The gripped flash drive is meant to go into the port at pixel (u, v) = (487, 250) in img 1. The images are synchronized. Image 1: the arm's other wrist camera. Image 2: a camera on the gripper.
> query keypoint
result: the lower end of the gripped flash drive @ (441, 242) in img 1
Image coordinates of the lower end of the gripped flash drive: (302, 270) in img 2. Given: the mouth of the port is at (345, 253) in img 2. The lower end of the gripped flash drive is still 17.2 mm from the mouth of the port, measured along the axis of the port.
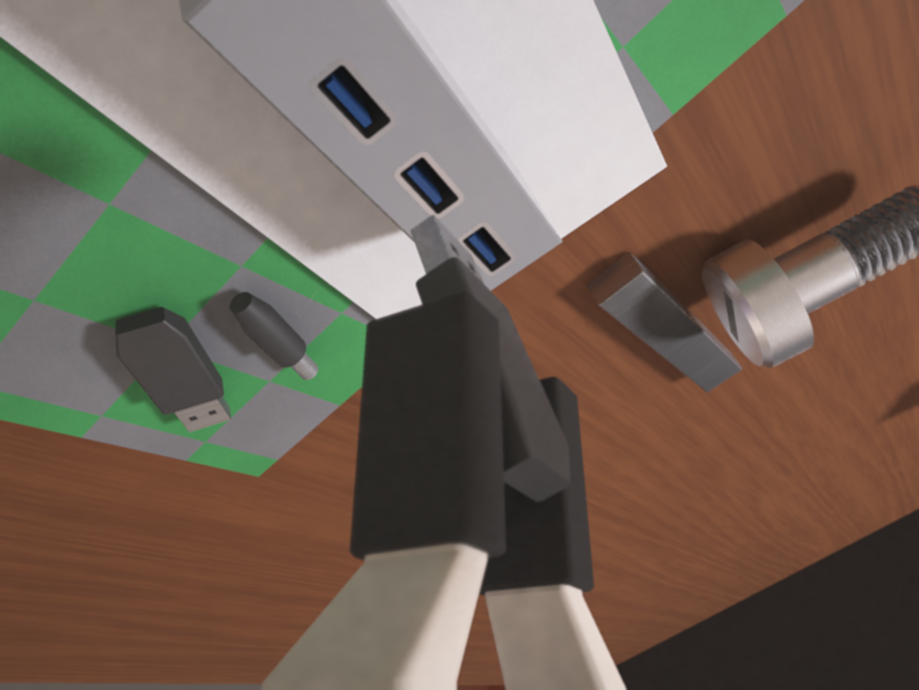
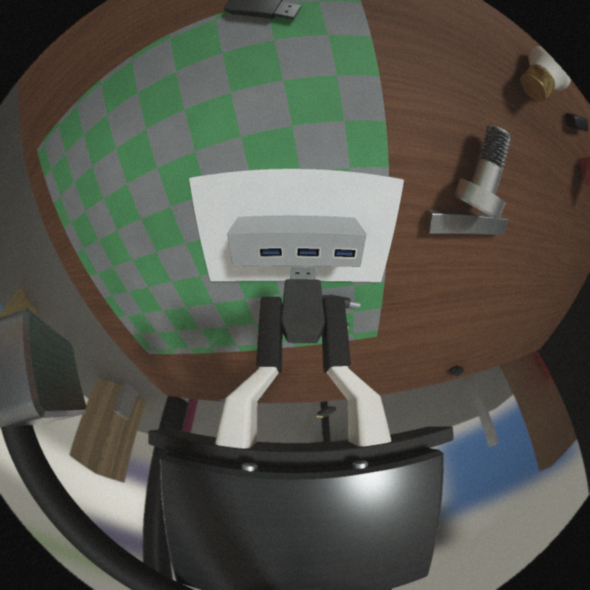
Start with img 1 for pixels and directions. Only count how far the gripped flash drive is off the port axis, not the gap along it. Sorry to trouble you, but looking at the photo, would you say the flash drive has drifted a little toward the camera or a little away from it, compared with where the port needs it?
toward
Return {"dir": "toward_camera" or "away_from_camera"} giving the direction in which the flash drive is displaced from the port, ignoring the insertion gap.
{"dir": "toward_camera"}
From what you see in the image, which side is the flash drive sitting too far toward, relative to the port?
The left
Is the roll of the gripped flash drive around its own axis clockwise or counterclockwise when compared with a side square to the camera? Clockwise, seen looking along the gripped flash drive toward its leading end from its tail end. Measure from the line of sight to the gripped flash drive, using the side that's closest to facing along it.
counterclockwise
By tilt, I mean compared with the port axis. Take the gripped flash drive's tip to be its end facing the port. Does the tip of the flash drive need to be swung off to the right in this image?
No.
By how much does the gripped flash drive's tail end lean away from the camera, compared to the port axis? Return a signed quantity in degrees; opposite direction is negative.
-1
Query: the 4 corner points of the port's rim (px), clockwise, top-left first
(461, 240), (483, 225), (512, 258), (491, 272)
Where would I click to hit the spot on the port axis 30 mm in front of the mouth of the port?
(544, 362)
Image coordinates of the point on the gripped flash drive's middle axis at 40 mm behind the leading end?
(525, 453)
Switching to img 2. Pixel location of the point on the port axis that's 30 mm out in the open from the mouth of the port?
(356, 283)
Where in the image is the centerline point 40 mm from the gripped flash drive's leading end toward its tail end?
(302, 331)
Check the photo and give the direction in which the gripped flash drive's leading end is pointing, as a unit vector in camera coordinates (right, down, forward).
[0.03, -0.67, 0.74]
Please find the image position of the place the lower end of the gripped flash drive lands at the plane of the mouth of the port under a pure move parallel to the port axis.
(301, 254)
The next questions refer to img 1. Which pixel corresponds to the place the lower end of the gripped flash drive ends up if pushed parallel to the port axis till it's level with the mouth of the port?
(412, 178)
